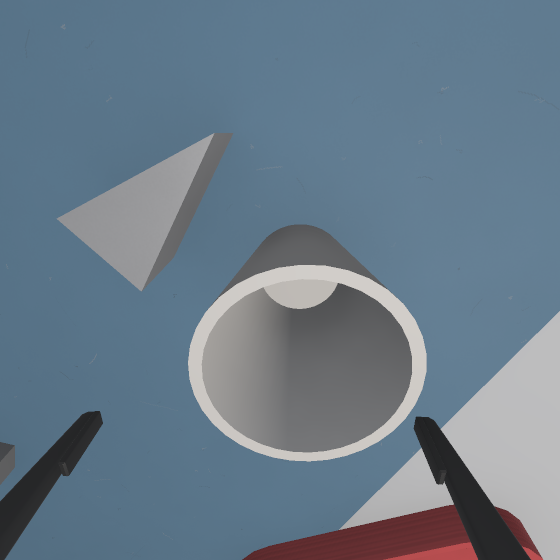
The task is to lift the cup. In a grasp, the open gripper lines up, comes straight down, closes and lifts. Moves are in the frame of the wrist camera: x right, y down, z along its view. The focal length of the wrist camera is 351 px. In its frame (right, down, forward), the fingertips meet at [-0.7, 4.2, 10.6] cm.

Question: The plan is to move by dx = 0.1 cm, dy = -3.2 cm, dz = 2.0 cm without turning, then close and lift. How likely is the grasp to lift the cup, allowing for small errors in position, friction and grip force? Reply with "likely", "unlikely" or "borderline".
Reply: likely
